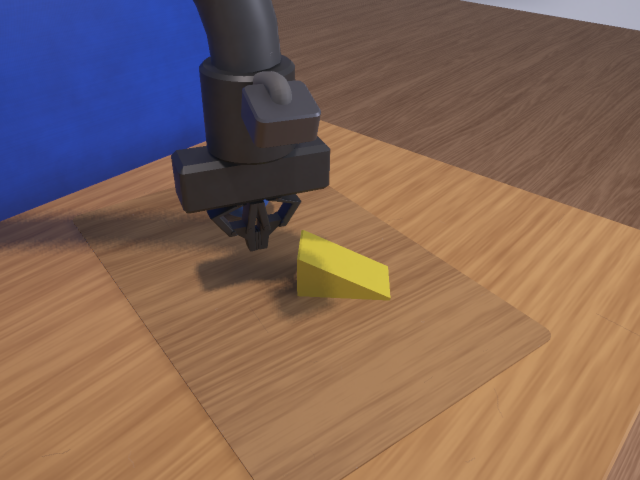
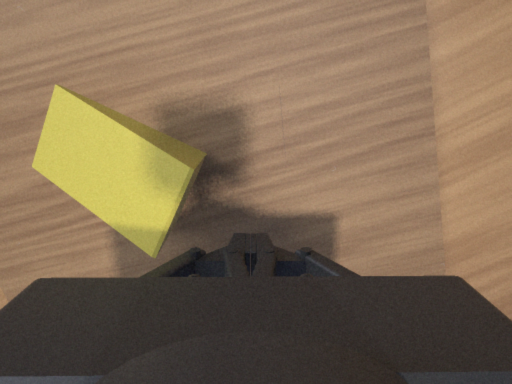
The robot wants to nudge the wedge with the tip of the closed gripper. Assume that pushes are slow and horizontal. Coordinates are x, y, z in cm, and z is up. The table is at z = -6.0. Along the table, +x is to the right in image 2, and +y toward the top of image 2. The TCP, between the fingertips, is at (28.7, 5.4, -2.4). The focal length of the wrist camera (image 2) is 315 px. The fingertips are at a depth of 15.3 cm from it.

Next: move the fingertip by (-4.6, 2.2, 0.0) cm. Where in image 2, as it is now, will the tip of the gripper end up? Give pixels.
(150, 201)

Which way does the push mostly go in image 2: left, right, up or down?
left

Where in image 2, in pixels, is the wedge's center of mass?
(132, 174)

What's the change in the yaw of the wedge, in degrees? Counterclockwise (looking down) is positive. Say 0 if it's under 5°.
0

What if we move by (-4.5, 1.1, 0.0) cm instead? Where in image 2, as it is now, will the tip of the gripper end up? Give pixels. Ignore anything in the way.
(155, 223)

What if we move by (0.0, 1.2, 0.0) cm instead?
(250, 221)

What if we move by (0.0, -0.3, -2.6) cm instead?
(250, 229)
